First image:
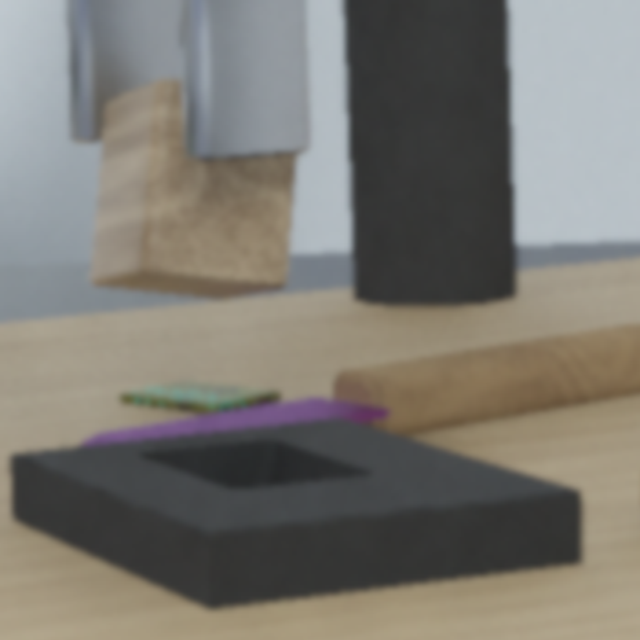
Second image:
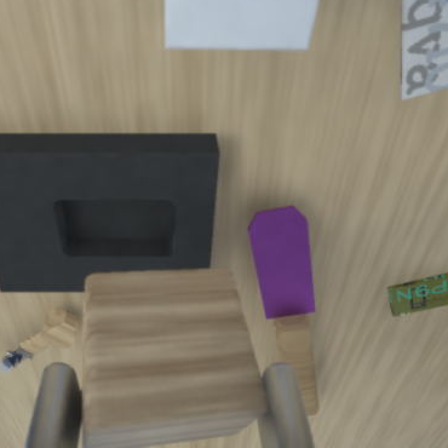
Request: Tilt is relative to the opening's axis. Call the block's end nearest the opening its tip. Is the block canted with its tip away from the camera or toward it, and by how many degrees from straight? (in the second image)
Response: Tip toward the camera, 10.7°

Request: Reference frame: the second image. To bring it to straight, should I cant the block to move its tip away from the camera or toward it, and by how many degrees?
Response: Tip away from the camera, 10.7°

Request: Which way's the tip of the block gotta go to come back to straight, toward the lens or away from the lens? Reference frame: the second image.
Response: Away

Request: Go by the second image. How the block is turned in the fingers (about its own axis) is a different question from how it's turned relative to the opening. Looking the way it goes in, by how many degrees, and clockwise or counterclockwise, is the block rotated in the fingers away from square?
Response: It's rotated 10.5° clockwise away from square.

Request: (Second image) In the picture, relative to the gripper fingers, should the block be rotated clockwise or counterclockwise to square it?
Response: It should be rotated counterclockwise.

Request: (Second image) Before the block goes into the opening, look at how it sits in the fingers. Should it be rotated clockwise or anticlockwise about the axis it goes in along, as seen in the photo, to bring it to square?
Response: It should be rotated anticlockwise.

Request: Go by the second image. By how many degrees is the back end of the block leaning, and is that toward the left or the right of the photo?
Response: 9.2°, toward the right.

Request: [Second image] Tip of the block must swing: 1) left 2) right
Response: 2

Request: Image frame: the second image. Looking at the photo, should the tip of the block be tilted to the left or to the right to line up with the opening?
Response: To the right.

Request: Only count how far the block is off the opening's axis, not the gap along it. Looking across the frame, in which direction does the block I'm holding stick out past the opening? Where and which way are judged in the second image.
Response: To the right.

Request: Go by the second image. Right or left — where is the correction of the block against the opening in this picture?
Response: Left

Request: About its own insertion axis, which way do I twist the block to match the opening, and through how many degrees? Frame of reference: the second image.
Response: Counterclockwise, through 9.7 degrees.

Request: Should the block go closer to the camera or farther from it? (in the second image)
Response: Farther
